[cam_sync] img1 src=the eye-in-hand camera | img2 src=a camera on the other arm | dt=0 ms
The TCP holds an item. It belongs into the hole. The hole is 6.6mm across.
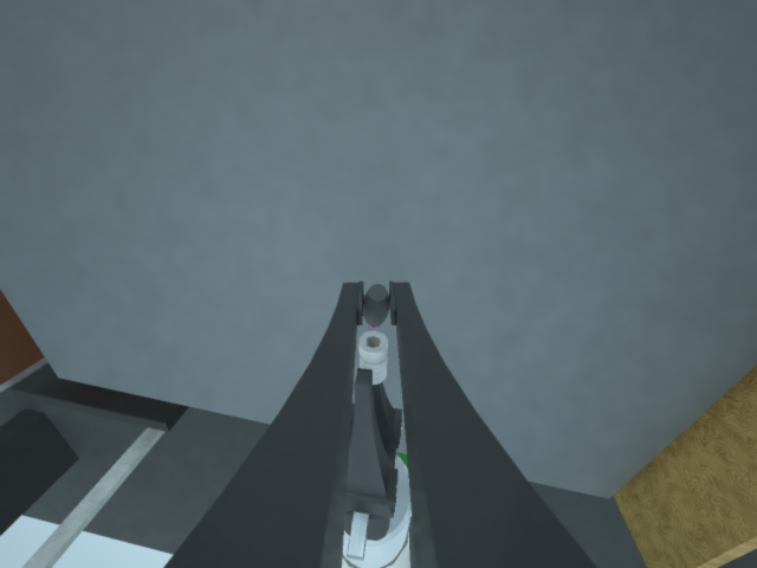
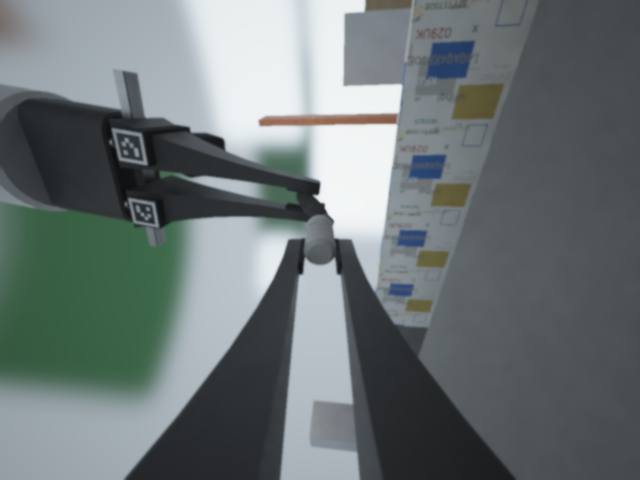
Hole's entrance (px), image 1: [373, 341]
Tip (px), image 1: [373, 324]
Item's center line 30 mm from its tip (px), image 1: [377, 298]
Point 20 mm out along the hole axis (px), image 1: [373, 306]
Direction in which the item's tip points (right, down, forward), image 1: [-0.05, 0.42, 0.90]
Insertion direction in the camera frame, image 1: [-0.01, 0.80, 0.60]
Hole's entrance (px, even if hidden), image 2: [319, 227]
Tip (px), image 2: [329, 223]
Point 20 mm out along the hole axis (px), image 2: [319, 211]
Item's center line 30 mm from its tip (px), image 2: [304, 199]
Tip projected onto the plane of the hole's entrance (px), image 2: [330, 228]
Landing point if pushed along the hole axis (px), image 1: [373, 333]
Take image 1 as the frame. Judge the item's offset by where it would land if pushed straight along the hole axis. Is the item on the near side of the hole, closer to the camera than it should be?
No
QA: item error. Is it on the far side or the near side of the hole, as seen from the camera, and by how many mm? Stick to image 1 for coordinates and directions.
Far side, 4.9 mm
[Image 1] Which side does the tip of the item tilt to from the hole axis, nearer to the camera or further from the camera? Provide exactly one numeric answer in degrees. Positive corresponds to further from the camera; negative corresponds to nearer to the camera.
+28.3
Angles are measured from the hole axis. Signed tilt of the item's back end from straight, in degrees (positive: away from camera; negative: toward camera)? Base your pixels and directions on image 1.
-28.3°
